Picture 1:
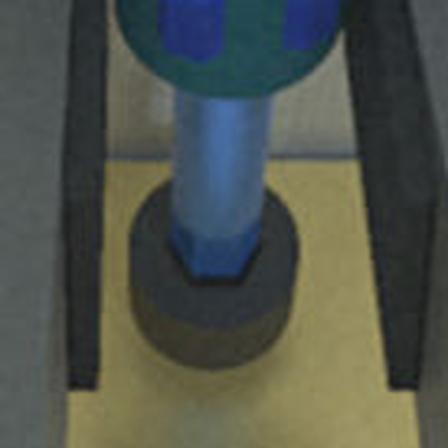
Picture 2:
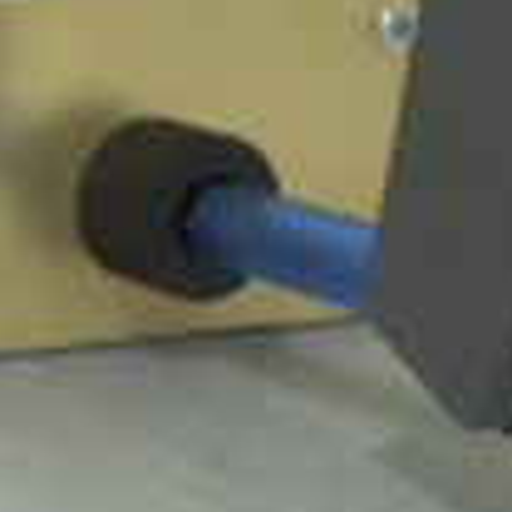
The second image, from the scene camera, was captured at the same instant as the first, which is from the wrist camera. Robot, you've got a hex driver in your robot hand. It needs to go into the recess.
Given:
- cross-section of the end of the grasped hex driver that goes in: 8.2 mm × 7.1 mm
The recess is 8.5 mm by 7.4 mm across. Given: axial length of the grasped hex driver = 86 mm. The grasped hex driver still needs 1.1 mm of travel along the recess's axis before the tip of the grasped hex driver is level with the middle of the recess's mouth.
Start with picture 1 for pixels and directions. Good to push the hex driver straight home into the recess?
Yes. It's lined up and straight, so push it straight in.
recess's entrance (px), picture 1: x=214, y=246
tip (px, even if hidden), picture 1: x=214, y=241
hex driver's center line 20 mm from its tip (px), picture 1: x=220, y=146
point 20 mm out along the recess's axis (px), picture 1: x=220, y=152
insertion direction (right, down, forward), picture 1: [0.00, 0.54, 0.84]
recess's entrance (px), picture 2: x=211, y=219
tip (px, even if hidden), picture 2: x=218, y=221
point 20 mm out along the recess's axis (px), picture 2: x=344, y=261
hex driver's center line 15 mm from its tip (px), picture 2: x=317, y=252
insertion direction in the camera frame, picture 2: [-0.38, -0.22, 0.90]
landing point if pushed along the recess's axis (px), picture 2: x=211, y=219
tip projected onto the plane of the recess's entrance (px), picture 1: x=214, y=246
